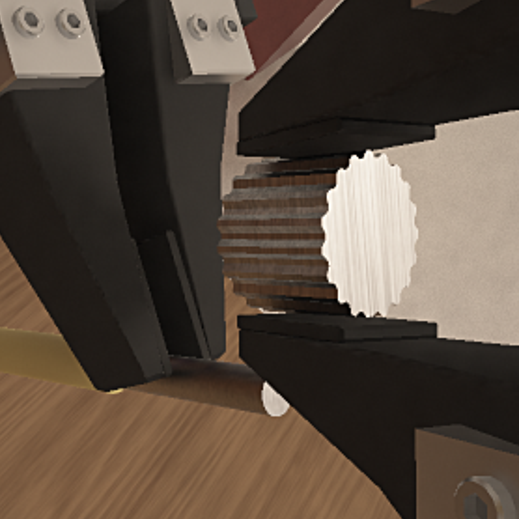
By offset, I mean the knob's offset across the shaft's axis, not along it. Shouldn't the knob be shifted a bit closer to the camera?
No
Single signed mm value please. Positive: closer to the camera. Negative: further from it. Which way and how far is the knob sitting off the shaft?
5.8
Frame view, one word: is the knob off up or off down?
up
